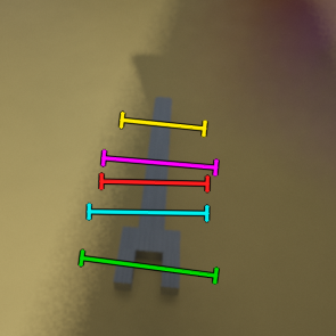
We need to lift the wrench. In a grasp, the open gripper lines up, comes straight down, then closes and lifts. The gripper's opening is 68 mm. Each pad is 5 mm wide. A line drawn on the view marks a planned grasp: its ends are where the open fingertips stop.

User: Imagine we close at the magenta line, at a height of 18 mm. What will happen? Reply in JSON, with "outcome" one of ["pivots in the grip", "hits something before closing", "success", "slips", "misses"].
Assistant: {"outcome": "misses"}
